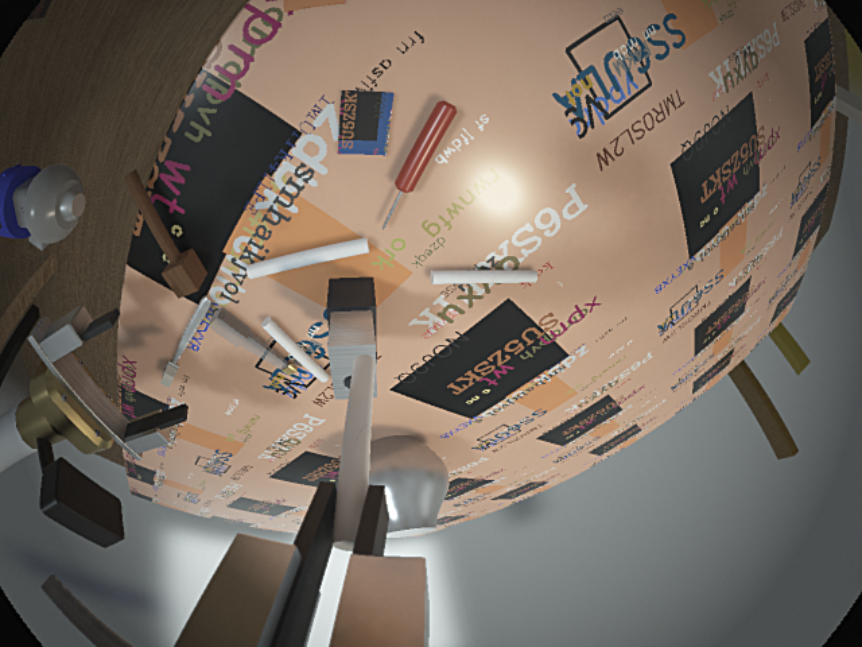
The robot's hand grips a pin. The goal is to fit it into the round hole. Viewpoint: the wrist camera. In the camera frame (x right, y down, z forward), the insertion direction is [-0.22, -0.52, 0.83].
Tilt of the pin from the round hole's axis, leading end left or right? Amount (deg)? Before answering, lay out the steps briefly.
Leading end at (364, 362)
50 mm back along its center line: (354, 471)
If it were straight, that would be at (375, 470)
The difference has a component of 21.3 px left
At about 3.5 px/mm, that's 21.3 / 3.5 = 6.1 mm
Its rear end leans asin(6.1 / 50) = 7° that way, so its leading end points right
Answer: 7° right

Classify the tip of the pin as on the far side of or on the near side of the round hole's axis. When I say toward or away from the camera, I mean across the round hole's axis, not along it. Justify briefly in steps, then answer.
Leading end at (364, 362), round hole at (353, 383)
Gap along the axis ≈ 21.5 mm
Pushed straight in, it lands at (362, 333)
Its miss has a component of 49.6 px to the near side
Scale that way ≈ 1.64 px/mm
Offset = 49.6 / 1.64 = 30.2 mm
Answer: Near side
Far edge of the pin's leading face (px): (364, 371)
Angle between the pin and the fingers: 19°
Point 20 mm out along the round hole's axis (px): (354, 412)
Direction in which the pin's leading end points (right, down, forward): [-0.10, -0.52, 0.85]
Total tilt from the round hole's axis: 7°
